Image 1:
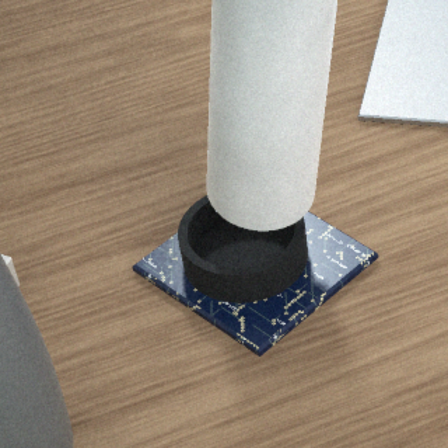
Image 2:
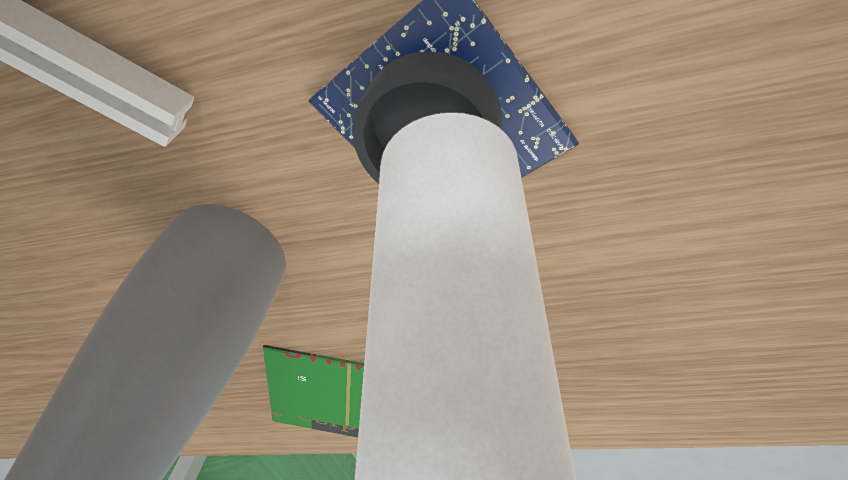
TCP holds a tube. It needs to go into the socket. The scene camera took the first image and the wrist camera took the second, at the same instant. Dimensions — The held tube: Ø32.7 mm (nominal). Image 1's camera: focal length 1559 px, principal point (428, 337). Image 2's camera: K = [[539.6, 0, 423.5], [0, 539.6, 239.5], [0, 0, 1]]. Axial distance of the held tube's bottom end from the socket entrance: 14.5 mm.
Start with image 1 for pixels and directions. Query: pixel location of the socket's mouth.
(241, 229)

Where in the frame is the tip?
(260, 188)

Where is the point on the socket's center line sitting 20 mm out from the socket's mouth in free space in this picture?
(233, 181)

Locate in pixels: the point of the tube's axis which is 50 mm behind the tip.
(269, 71)

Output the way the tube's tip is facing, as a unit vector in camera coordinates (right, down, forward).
[-0.13, 0.57, 0.81]

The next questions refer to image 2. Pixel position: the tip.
(449, 170)

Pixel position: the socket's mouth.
(425, 142)

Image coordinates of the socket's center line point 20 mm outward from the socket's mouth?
(413, 185)

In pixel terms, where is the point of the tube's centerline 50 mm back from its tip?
(458, 356)

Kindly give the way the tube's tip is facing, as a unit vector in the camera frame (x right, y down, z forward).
[0.00, -0.74, 0.67]

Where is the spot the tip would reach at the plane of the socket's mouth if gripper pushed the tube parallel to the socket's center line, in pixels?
(455, 140)

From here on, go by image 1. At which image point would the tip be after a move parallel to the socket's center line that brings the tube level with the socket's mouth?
(265, 222)

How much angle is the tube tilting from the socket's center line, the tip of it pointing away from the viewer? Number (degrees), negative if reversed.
8

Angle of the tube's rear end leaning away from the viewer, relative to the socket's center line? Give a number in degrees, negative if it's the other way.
-8

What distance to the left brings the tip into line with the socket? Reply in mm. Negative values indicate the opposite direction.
7.7

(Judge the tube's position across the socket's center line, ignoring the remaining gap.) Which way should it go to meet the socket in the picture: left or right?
Left

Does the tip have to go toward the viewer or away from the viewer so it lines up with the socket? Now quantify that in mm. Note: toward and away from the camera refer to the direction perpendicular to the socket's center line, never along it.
Toward, 1.2 mm

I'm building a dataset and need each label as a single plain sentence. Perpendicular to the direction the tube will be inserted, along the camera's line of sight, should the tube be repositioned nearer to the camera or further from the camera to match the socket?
It should be repositioned nearer to the camera.

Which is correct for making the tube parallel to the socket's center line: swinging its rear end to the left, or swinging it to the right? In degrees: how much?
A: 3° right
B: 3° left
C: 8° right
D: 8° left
D

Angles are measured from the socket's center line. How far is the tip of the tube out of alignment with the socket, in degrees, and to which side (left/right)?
8 degrees, left
